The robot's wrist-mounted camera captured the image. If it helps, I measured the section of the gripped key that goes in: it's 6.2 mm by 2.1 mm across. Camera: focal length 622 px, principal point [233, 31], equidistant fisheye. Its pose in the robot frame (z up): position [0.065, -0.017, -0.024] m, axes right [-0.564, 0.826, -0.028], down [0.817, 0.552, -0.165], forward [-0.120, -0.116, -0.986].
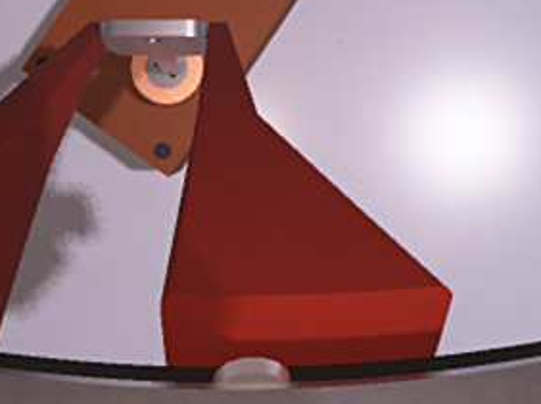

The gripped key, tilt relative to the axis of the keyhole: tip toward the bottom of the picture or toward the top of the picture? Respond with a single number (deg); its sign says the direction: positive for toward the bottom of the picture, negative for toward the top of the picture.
3
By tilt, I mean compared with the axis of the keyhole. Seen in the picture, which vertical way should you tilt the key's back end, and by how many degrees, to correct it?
Down, 3°
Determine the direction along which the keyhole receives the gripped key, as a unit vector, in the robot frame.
[0.00, 0.00, -1.00]
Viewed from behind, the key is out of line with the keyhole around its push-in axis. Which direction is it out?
Counterclockwise
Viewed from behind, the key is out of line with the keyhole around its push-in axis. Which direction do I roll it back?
Clockwise
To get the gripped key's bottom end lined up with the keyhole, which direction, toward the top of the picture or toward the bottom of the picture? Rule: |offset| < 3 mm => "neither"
neither
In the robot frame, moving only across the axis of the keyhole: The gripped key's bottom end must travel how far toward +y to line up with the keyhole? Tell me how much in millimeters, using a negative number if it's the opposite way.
-3.0
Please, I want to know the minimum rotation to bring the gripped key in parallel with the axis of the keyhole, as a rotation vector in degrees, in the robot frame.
[0, 3, 0]
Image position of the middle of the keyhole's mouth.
[166, 67]
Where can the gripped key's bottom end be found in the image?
[175, 70]
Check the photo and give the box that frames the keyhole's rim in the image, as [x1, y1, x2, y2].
[153, 56, 179, 78]
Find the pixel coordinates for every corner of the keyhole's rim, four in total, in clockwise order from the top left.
[159, 56], [179, 70], [173, 78], [153, 64]
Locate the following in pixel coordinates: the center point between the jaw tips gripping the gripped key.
[158, 30]
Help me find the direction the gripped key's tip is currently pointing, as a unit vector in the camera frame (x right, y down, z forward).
[0.00, 0.22, 0.98]
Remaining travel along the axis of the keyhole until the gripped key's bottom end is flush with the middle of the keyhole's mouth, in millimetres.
Hard to tell when looking along the axis: about 0 to 6 mm. A side view would settle it.
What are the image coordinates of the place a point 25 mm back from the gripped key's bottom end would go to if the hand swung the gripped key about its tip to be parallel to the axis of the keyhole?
[163, 59]
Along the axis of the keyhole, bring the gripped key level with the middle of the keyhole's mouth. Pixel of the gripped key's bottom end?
[176, 71]
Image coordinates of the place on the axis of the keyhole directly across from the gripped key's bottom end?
[165, 66]
